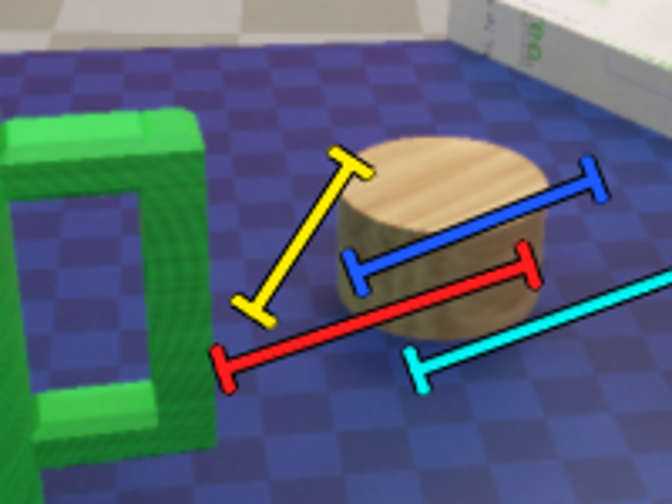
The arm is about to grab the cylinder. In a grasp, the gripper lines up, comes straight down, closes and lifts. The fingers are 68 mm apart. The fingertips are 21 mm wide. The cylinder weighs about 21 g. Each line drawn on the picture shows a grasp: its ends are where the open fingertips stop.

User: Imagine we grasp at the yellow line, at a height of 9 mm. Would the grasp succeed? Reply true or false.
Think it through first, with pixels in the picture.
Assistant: Open fingertips: (253, 311) and (351, 162)
Way in: clear.
The fingers overlap it by 16 mm from their tips.
They only catch its edge, so the first finger pushes it aside.
Answer: false
